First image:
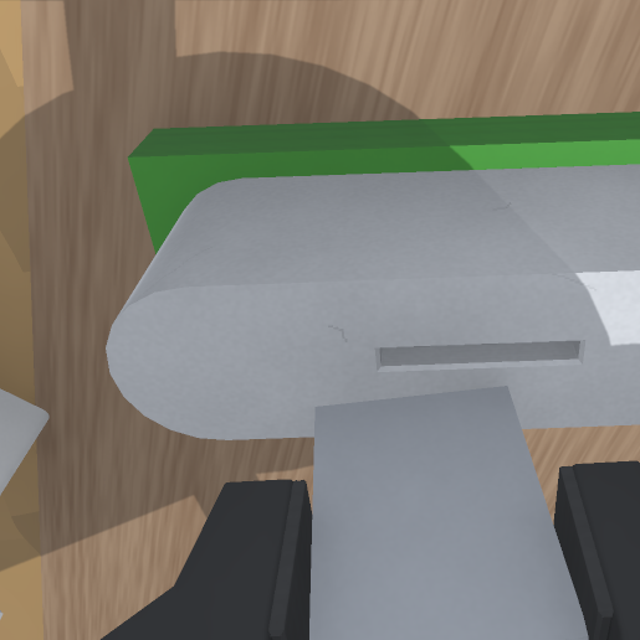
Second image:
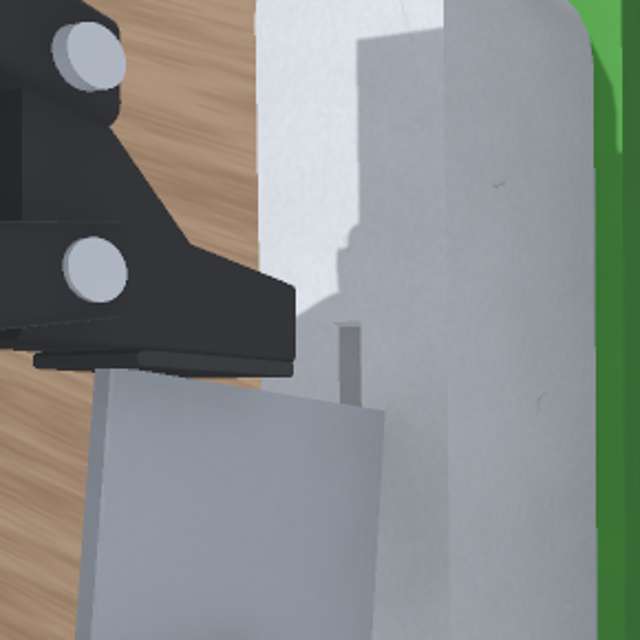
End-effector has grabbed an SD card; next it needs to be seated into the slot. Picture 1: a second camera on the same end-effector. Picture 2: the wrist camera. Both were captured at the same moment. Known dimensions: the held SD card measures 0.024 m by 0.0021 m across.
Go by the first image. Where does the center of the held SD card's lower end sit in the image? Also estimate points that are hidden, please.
(412, 401)
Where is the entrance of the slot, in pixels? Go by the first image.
(480, 356)
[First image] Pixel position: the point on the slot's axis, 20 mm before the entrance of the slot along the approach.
(497, 487)
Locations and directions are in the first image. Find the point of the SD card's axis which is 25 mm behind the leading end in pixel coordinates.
(440, 588)
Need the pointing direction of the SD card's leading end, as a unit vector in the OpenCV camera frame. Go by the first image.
[-0.13, -0.53, 0.84]
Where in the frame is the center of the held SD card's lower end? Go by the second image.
(371, 526)
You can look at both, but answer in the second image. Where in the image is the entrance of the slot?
(347, 442)
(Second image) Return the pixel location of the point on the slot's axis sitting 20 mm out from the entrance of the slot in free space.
(191, 446)
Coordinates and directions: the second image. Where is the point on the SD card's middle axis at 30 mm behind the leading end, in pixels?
(114, 518)
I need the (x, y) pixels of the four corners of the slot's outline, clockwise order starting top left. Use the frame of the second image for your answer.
(335, 326), (357, 326), (360, 559), (338, 558)
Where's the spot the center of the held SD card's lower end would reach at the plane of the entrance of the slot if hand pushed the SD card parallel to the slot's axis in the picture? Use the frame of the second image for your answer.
(386, 524)
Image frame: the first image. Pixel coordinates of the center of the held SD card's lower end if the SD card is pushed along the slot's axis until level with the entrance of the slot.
(412, 388)
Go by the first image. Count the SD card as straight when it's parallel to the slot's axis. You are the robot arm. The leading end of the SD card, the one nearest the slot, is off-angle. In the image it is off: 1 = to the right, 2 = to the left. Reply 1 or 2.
2
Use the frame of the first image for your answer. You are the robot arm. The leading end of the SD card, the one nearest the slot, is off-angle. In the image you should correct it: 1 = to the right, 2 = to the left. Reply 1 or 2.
1
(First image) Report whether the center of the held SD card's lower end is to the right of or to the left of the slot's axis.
Left
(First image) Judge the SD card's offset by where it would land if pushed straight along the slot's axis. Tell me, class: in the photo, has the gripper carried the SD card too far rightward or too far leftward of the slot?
It has carried it too far leftward.
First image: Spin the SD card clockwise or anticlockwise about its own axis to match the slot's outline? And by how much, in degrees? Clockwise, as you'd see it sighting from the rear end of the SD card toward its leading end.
0°
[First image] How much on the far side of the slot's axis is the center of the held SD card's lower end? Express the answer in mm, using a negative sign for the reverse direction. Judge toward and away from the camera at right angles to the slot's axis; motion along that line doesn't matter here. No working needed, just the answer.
+5
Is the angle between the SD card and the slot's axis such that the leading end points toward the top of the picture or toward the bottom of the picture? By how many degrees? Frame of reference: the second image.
Down, 6°
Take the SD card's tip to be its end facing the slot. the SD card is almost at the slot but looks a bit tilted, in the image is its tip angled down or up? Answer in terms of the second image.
its tip is angled down.
